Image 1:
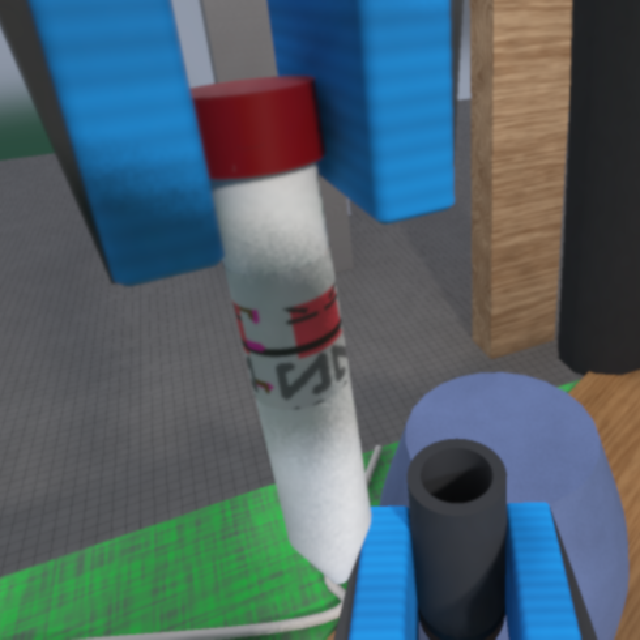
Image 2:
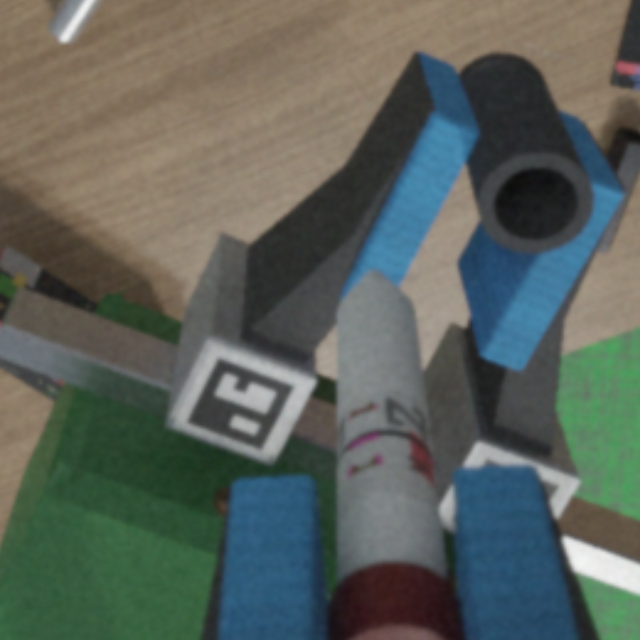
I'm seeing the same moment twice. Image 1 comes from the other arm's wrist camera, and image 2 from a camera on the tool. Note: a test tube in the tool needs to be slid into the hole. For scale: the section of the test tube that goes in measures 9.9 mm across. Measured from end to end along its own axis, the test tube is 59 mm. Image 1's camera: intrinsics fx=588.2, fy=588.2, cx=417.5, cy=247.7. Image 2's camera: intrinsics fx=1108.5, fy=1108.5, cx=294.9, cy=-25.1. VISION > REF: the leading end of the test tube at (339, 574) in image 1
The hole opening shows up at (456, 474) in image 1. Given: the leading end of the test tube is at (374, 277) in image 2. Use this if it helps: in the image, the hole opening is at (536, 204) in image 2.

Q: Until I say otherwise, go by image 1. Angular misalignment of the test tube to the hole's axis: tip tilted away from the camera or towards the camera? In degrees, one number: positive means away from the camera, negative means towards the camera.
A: -2.4

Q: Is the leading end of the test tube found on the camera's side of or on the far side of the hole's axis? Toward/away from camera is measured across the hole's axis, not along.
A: Camera's side

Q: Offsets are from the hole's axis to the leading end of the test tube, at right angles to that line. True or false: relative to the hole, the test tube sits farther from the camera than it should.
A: False

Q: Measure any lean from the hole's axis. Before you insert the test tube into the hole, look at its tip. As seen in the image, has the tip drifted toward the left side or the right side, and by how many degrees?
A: The right side, 1.6 degrees

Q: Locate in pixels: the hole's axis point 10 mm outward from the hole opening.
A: (454, 422)

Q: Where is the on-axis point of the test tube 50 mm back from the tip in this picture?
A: (264, 186)

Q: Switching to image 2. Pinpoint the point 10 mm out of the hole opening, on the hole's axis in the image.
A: (551, 248)

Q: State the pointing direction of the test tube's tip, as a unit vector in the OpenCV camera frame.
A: [0.03, -0.30, 0.95]

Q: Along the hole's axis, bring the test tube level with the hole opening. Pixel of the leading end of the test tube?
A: (373, 268)

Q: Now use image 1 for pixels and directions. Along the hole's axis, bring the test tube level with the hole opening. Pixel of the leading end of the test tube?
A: (341, 586)

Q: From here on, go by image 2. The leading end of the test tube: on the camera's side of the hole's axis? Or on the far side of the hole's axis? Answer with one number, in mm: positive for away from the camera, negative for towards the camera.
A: 5.3

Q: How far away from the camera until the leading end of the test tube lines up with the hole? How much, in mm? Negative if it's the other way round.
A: -5.3
